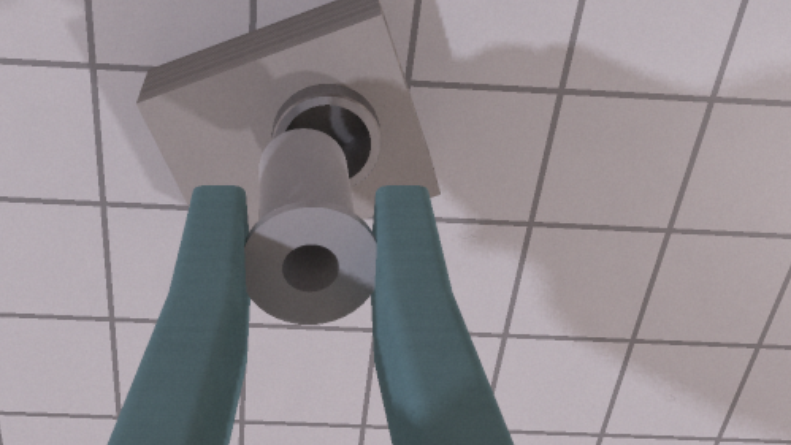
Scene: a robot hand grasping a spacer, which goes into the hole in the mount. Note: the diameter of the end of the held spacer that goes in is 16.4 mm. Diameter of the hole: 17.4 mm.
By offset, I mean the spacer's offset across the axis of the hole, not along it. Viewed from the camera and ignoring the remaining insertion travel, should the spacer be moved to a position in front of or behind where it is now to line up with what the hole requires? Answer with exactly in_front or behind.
behind
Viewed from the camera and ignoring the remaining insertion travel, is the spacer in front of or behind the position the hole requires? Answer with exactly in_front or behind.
in_front
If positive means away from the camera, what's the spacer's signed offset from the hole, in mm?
-0.6 mm
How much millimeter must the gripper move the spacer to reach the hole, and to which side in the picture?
4.7 mm to the right
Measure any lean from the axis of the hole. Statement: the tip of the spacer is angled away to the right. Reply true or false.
false
